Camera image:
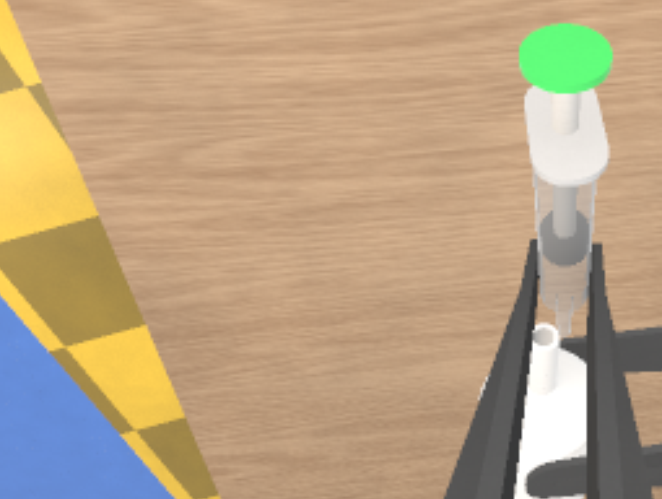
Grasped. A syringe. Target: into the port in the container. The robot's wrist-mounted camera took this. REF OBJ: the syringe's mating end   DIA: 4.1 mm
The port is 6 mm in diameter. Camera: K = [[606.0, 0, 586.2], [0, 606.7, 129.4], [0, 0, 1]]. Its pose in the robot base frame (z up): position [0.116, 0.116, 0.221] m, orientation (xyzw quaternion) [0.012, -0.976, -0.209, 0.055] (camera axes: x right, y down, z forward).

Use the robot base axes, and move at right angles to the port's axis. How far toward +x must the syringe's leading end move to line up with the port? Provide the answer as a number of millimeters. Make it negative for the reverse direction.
5
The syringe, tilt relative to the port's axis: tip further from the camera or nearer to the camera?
Further
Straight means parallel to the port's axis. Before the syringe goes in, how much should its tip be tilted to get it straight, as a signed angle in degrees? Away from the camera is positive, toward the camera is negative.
-14°
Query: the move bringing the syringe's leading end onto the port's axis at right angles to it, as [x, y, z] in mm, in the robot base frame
[4.7, -1.2, -6.6]
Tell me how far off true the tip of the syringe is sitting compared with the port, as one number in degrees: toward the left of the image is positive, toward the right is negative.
-2°
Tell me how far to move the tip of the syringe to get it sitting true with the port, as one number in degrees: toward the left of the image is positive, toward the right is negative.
2°
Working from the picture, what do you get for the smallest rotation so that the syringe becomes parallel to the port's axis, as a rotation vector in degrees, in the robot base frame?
[14, -1, -3]
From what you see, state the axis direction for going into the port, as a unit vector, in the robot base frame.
[0.00, 0.98, -0.17]
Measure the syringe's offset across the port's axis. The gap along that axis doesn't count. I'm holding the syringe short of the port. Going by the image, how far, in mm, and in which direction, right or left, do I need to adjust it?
5 mm, left
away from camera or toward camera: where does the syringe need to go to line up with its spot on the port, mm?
away from camera, 6 mm
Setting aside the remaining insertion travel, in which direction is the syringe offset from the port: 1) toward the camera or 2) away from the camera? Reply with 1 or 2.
1
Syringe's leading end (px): (564, 331)
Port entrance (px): (543, 336)
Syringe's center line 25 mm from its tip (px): (564, 285)
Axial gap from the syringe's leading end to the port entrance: 11 mm
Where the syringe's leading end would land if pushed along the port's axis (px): (562, 357)
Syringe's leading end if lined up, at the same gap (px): (544, 311)
